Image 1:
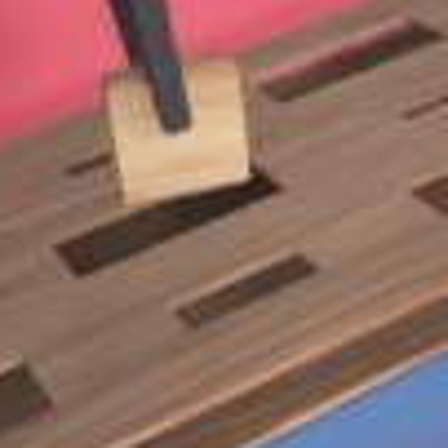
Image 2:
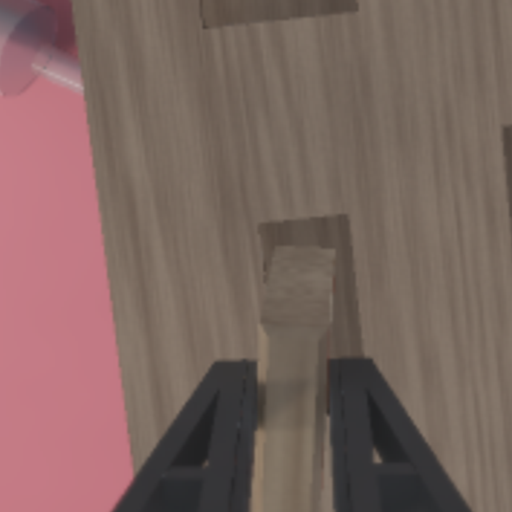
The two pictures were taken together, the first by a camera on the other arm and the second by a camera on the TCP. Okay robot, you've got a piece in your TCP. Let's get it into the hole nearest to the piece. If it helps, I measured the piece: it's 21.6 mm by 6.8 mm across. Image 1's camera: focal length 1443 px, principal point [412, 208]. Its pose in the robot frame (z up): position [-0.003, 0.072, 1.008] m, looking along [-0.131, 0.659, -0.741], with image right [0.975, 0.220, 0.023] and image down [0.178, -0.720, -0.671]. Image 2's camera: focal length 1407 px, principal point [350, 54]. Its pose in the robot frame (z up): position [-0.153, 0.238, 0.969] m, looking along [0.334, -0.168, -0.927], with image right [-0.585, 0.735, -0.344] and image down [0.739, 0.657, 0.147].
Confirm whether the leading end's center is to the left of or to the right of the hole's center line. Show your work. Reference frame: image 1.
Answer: Leading end at [184, 187], hole at [243, 287]
Gap along the axis ≈ 23.6 mm
Pushed straight in, it lands at [216, 301]
Its miss has a component of 29.3 px left
Scale that way ≈ 5.62 px/mm
Offset = 29.3 / 5.62 = 5.2 mm
Answer: left

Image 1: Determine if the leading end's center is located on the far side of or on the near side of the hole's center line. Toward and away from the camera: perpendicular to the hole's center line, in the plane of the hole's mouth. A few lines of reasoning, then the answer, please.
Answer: Image 1: leading end at [184, 187], hole at [243, 287]
Image 2: leading end at [301, 333], hole at [314, 317]
Let g be the gap along the axis, d the offset away from image 1's camera, and s the offset to the right in image 1
s ≈ -5.2 mm
In image 1 it looks 19.1 mm out along the axis: 0.86 g + 0.52 d + 0.01 s = 19.1
In image 2 it looks -1.4 mm across the axis (right is positive): 0.99 d - 0.13 s = -1.4
Solving: g = 23.5 mm, d = -2.1 mm
Answer: near side

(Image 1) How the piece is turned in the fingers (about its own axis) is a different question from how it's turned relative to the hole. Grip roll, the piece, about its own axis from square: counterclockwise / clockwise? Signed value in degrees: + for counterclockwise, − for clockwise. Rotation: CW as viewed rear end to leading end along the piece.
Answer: -3

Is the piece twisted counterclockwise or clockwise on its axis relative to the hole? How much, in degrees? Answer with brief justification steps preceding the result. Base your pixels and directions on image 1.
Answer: Across its leading end, its midline runs from [127, 200] to [240, 175]
Matched to the hole, that would run from [130, 203] to [236, 171]
So it's rolled about 9° clockwise
Answer: clockwise, 9 degrees

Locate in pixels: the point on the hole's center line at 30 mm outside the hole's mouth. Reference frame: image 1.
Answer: [203, 142]

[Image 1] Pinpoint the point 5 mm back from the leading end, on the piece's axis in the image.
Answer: [180, 161]

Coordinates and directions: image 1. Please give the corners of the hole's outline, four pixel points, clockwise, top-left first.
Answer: [164, 304], [293, 246], [322, 270], [189, 331]

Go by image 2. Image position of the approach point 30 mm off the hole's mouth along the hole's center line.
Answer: [310, 399]

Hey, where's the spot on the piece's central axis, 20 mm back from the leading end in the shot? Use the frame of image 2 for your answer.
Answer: [290, 418]

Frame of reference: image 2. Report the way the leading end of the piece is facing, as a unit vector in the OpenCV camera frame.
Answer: [0.02, -0.24, 0.97]

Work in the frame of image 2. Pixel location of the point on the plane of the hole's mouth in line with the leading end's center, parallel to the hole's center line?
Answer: [306, 276]

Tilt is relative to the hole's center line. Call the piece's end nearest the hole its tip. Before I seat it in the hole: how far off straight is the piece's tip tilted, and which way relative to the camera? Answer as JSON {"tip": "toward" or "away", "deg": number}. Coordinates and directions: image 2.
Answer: {"tip": "toward", "deg": 7}

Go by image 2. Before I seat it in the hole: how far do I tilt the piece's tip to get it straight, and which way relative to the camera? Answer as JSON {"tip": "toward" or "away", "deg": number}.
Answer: {"tip": "away", "deg": 7}
